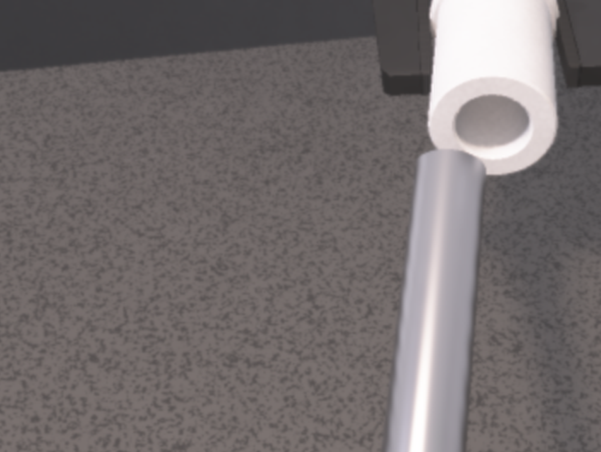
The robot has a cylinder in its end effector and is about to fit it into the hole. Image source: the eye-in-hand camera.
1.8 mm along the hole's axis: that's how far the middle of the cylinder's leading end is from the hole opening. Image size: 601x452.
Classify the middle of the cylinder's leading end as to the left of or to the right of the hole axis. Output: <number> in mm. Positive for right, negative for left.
-6.4
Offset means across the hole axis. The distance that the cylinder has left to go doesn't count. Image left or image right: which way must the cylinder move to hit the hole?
Image right
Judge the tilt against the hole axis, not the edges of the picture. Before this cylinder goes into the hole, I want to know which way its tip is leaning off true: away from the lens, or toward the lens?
Toward the lens
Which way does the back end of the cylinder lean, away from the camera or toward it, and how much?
Away from the camera, 16.1 degrees.
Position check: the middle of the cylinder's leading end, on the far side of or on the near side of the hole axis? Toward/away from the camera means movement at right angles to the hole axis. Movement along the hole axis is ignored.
far side
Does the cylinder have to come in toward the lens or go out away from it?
in
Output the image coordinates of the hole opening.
(492, 127)
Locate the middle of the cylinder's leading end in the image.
(450, 169)
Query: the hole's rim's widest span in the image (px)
75 px
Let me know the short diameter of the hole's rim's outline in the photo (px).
59 px
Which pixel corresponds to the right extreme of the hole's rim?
(530, 128)
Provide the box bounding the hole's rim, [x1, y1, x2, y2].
[455, 97, 530, 156]
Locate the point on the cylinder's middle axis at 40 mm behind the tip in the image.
(427, 407)
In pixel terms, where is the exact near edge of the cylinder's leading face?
(450, 149)
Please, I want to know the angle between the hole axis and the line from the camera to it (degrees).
37.7°
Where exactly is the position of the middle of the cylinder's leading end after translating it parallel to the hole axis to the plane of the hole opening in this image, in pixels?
(451, 162)
